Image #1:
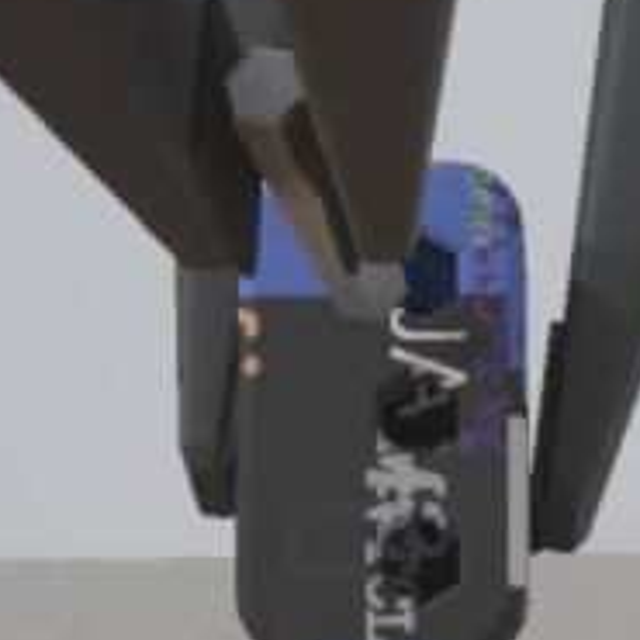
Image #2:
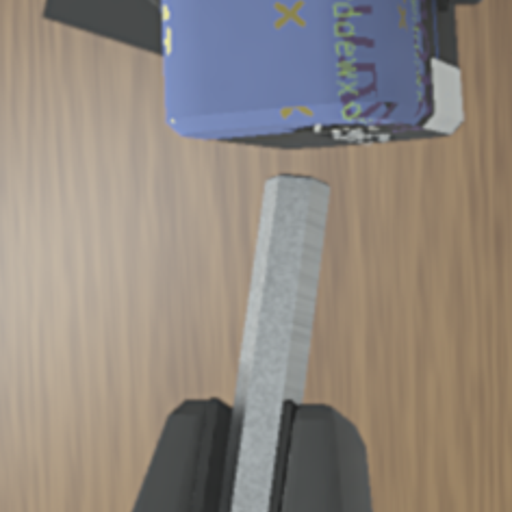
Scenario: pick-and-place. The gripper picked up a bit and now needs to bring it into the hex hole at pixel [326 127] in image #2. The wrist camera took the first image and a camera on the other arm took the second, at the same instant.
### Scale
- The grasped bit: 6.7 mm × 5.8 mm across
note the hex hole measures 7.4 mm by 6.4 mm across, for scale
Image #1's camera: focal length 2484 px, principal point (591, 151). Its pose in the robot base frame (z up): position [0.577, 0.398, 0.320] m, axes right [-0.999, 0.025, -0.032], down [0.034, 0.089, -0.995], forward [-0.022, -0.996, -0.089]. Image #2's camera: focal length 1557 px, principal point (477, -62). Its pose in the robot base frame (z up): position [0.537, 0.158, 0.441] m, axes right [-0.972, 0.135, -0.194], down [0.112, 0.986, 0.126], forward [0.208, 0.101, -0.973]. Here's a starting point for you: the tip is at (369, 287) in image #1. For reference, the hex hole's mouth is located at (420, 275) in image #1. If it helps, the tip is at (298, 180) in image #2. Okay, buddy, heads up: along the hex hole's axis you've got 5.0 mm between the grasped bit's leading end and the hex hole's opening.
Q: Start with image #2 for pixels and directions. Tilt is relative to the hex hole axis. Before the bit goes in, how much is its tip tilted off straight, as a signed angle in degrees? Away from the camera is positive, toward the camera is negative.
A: +10.2°

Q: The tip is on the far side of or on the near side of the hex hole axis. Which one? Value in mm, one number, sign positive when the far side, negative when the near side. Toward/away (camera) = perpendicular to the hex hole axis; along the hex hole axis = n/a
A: 2.8

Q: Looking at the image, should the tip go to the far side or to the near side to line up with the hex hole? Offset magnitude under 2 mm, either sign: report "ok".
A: near side

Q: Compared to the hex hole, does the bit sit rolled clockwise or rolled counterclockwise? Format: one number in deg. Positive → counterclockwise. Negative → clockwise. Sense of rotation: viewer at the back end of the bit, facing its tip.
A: 17.4

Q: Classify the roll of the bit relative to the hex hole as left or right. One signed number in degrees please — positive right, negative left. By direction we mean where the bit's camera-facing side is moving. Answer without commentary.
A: -17.4

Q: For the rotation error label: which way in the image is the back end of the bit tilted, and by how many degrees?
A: Left, 10.4°

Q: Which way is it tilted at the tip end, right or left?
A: right
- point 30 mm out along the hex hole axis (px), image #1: (398, 208)
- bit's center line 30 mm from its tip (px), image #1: (289, 132)
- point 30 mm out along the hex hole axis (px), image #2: (343, 432)
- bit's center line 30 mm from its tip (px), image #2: (256, 486)
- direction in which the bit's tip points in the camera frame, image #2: [0.09, -0.92, 0.37]
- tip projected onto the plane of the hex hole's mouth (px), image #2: (296, 131)
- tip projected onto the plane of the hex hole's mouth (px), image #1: (374, 296)
